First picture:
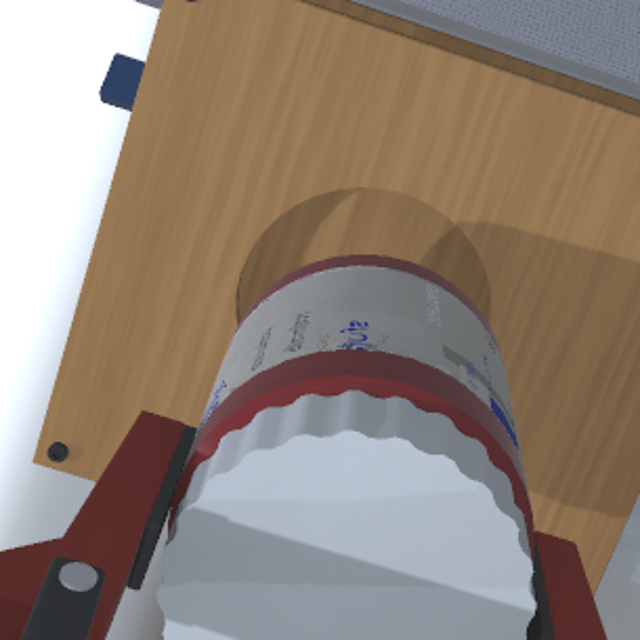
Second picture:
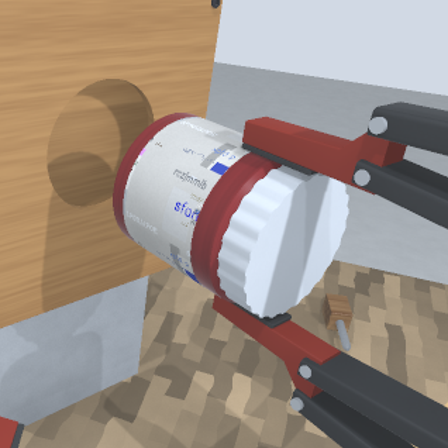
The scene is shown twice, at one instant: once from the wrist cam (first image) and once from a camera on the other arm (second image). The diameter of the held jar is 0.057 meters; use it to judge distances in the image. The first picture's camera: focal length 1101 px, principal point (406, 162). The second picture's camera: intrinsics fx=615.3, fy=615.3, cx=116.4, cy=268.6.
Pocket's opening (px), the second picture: (103, 147)
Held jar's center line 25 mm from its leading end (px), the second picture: (206, 201)
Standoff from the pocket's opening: 40 mm
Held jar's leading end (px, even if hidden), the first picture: (364, 383)
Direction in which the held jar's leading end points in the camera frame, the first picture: [0.00, -0.26, 0.97]
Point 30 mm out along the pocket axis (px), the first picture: (358, 365)
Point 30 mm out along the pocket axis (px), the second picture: (146, 168)
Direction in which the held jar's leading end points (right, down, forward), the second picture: [-0.61, -0.44, 0.66]
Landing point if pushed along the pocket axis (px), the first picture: (371, 308)
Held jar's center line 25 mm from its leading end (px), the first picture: (359, 445)
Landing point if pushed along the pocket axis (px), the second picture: (105, 149)
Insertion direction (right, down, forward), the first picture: [0.00, -0.26, 0.97]
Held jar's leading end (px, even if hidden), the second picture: (163, 179)
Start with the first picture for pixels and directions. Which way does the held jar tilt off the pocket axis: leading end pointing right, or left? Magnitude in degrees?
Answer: 0°
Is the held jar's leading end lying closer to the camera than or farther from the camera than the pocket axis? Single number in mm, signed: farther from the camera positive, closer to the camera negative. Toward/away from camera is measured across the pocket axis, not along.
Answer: -1
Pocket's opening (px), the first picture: (364, 311)
